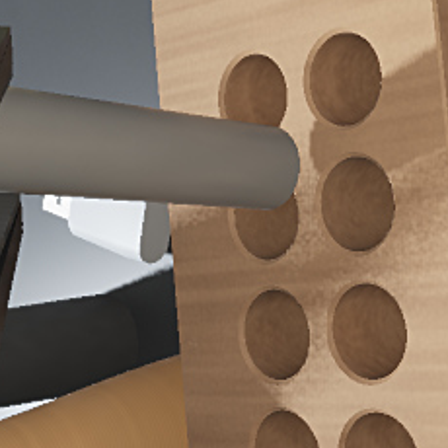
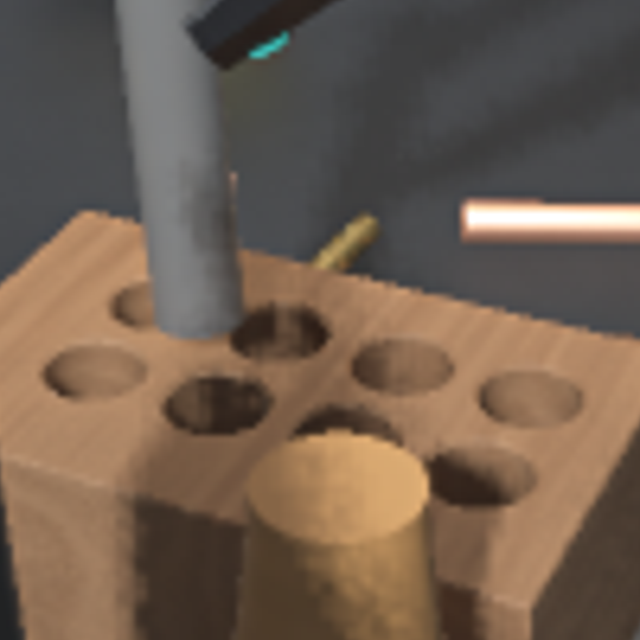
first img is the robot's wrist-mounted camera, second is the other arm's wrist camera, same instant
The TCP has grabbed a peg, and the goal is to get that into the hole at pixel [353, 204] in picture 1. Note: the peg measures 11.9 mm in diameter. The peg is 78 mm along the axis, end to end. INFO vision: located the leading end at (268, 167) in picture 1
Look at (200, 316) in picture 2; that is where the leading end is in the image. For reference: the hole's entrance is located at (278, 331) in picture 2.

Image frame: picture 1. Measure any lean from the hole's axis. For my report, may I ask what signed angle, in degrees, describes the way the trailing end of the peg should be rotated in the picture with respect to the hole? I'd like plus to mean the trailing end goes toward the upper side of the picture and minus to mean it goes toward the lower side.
-5°

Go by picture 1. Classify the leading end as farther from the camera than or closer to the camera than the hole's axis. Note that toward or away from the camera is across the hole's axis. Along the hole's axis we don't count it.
farther

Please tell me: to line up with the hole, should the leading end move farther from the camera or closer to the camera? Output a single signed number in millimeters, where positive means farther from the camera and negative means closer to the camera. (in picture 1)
-10.0

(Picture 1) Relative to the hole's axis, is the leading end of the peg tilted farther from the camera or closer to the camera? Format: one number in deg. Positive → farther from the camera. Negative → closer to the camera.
+1

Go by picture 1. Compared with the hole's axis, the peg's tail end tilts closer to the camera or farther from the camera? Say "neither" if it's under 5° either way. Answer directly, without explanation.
neither

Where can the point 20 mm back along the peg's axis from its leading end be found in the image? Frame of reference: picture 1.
(160, 156)

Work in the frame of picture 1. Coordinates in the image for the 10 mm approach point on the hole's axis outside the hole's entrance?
(305, 207)

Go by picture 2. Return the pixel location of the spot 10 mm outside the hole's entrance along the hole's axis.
(276, 267)

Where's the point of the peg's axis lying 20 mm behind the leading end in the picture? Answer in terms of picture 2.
(184, 176)

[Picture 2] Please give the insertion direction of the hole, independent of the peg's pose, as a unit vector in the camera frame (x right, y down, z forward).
[-0.01, 0.90, 0.44]

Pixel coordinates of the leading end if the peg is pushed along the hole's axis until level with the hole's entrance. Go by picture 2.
(201, 357)

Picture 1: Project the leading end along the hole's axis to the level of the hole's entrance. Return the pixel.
(299, 167)

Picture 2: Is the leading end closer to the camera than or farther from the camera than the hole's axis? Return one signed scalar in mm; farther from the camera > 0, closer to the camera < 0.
-5.6

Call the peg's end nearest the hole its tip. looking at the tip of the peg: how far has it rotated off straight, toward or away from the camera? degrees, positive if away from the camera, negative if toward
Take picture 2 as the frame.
-3°

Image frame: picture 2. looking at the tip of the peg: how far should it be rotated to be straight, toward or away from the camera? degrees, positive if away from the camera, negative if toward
+3°
